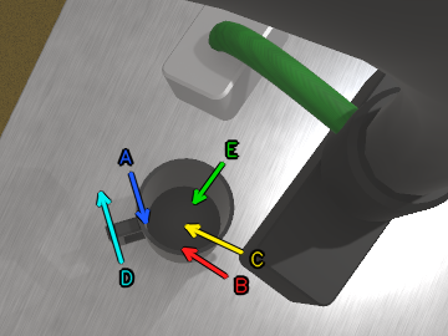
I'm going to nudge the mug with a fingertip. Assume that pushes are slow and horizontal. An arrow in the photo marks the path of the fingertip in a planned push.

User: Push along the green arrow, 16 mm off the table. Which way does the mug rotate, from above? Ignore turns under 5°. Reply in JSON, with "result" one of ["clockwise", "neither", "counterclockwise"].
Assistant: {"result": "neither"}
